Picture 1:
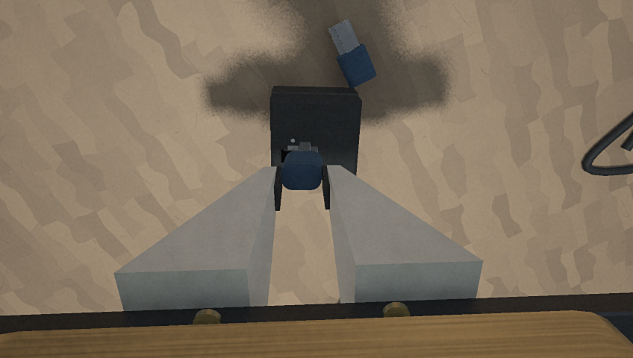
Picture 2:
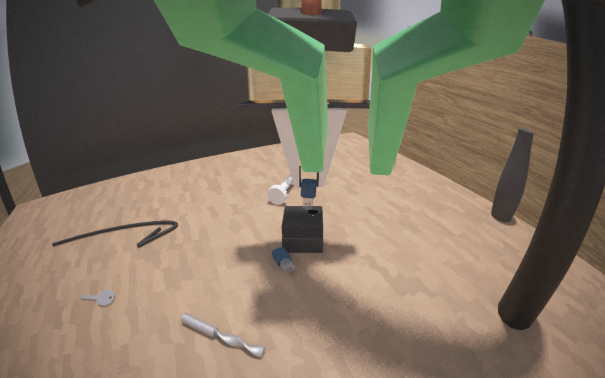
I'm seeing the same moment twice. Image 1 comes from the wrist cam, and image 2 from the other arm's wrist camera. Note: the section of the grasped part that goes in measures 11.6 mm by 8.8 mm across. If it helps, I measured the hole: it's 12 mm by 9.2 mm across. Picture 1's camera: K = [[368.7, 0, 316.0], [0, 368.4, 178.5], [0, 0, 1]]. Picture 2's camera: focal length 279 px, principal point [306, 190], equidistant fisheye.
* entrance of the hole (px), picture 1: [292, 156]
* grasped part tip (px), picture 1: [305, 152]
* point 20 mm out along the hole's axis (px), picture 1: [291, 170]
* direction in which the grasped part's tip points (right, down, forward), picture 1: [0.03, -0.36, 0.93]
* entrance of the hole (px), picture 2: [312, 211]
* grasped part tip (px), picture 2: [307, 207]
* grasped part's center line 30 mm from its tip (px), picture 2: [309, 183]
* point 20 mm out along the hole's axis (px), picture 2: [313, 196]
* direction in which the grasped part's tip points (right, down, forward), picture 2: [-0.06, 0.86, 0.50]
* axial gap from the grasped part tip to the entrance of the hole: 9 mm
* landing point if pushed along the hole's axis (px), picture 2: [307, 213]
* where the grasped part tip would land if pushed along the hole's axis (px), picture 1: [305, 147]
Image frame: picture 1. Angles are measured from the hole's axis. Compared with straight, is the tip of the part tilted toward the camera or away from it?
The tip is tilted 2° away from the camera.
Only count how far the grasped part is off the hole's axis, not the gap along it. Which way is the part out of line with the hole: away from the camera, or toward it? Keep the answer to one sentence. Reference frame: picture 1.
It is out of line toward the camera.
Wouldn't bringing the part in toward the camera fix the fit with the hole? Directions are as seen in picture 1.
No
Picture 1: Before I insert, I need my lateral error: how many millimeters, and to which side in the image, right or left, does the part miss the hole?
6 mm, right
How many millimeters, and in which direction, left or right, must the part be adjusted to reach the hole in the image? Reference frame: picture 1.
6 mm, left
